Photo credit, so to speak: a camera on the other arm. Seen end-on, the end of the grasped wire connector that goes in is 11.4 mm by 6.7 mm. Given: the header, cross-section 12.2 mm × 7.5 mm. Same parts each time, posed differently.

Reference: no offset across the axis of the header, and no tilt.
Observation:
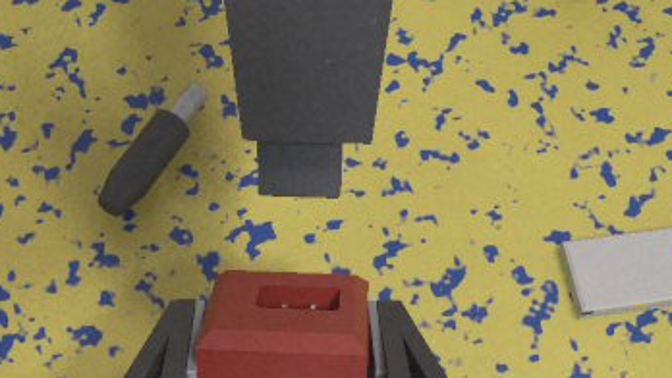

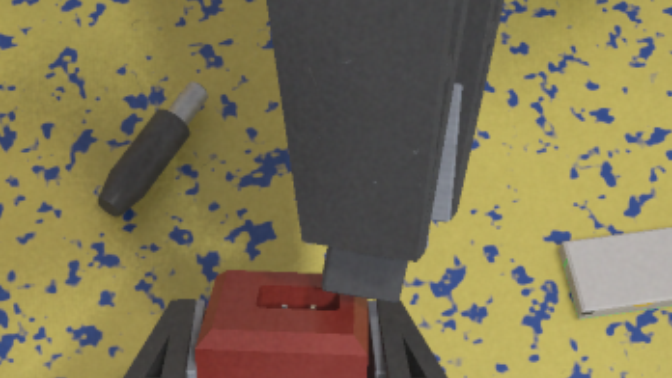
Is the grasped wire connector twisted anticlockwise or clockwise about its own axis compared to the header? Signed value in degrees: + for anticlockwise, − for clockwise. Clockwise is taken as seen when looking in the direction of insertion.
1
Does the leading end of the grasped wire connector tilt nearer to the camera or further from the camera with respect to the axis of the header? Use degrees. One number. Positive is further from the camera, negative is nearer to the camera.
-2
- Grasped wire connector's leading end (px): [359, 288]
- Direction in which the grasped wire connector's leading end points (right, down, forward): [-0.17, 0.87, 0.46]

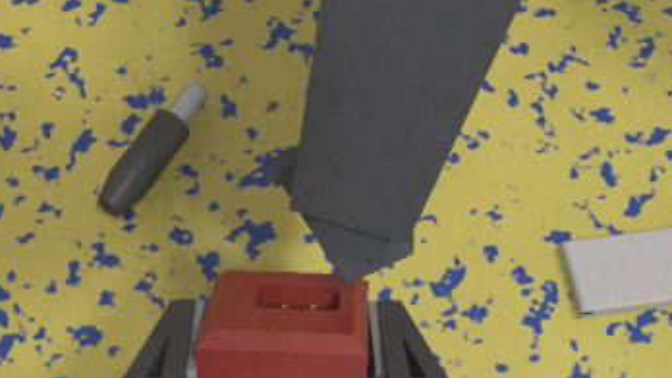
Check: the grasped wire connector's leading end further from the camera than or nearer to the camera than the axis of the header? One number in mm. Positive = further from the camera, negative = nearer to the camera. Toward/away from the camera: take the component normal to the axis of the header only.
1
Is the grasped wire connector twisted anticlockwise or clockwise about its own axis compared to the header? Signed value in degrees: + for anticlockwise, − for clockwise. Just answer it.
-4
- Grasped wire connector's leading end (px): [380, 260]
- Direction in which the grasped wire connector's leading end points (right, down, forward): [0.50, 0.76, 0.41]

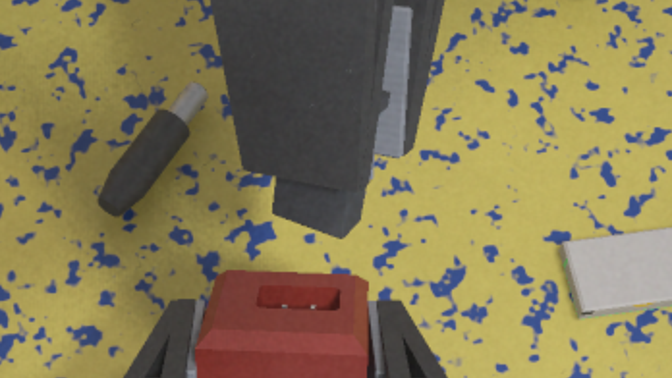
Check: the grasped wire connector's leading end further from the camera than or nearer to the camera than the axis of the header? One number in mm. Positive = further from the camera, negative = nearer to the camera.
1
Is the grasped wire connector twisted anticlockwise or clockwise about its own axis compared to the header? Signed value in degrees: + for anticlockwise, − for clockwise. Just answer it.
-22
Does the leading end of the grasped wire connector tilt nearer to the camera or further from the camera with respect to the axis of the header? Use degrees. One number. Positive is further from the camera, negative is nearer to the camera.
9
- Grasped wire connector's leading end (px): [316, 217]
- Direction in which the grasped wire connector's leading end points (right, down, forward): [-0.12, 0.77, 0.62]

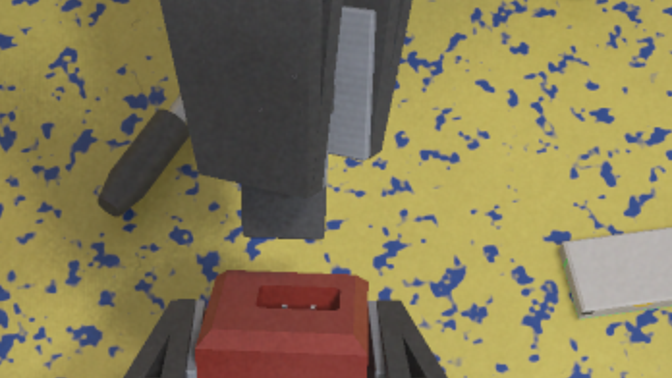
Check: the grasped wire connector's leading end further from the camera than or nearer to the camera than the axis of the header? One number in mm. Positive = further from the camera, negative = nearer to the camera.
-2
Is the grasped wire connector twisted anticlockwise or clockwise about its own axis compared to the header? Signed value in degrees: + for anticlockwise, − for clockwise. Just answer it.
0
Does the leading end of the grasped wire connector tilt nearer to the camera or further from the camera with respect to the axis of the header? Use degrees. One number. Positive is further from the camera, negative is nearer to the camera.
0
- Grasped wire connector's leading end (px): [284, 229]
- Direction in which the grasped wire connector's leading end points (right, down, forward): [-0.02, 0.87, 0.50]

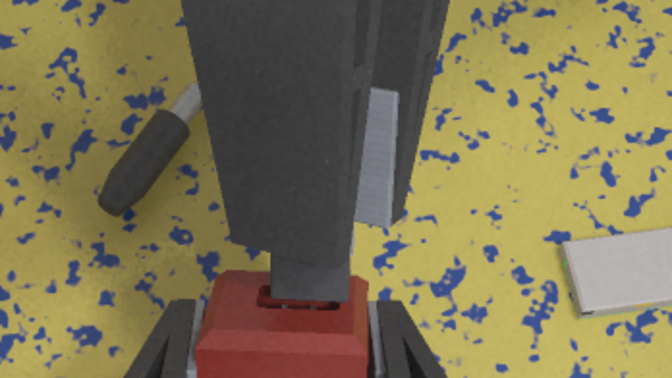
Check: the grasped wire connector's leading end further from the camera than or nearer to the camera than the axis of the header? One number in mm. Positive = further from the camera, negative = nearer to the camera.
2
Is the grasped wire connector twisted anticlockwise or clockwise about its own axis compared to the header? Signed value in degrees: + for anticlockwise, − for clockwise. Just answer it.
-1
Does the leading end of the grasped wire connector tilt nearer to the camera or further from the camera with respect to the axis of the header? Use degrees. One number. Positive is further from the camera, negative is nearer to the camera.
0
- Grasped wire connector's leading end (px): [310, 291]
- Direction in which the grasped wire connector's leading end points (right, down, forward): [-0.02, 0.87, 0.50]

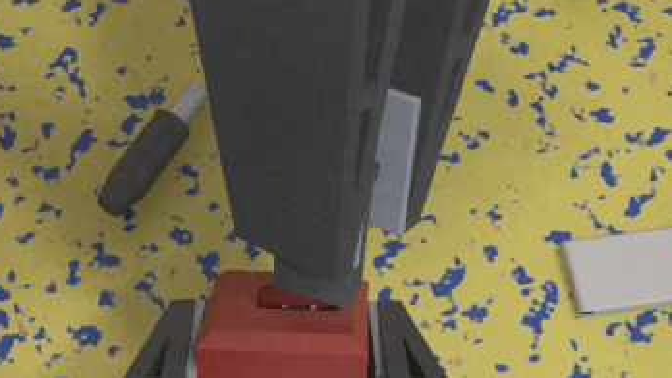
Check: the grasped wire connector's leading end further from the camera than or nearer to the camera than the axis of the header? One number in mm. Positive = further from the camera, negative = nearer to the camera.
-4
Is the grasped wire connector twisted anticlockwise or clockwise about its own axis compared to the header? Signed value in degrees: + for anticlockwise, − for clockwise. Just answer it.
-18
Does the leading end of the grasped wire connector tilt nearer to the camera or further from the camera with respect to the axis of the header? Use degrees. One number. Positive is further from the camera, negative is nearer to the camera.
8
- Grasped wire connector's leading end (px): [317, 287]
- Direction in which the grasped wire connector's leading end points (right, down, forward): [-0.06, 0.79, 0.61]

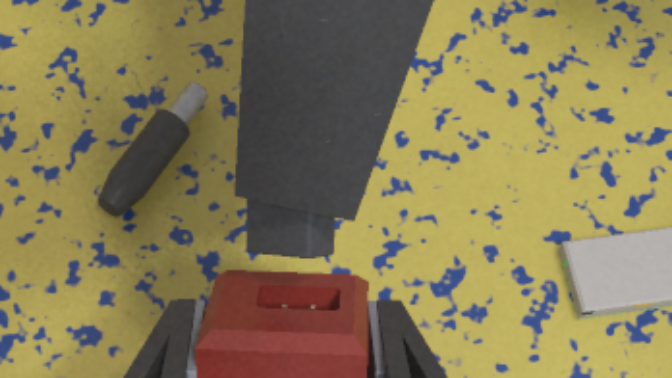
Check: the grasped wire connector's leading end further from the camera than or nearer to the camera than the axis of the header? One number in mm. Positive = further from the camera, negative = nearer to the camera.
0
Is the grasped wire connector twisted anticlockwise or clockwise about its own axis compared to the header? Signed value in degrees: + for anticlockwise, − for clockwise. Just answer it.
-32
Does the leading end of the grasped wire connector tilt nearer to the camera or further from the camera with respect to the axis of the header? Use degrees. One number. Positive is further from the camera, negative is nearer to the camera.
-18
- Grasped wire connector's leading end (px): [289, 253]
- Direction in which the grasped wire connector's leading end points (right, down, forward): [-0.02, 0.98, 0.20]
